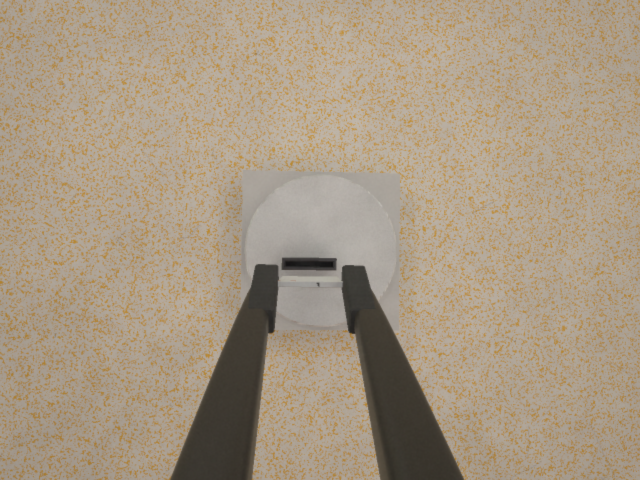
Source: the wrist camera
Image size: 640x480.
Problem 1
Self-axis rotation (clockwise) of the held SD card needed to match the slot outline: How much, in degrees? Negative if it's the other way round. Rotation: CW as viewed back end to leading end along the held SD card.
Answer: 0
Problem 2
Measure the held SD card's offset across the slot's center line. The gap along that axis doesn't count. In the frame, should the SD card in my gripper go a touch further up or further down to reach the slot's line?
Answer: up
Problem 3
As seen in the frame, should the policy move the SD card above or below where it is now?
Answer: Above
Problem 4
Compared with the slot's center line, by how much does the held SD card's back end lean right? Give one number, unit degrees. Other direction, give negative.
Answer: -1
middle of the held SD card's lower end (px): (309, 278)
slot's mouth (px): (309, 264)
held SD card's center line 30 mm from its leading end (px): (310, 284)
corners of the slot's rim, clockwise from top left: (285, 261), (333, 261), (333, 266), (285, 266)
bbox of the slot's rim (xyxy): [285, 261, 333, 266]
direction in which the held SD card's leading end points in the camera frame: [-0.03, 0.02, 1.00]
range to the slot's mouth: 22.3 cm
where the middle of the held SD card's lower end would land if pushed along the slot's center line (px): (308, 274)
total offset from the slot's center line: 5 mm
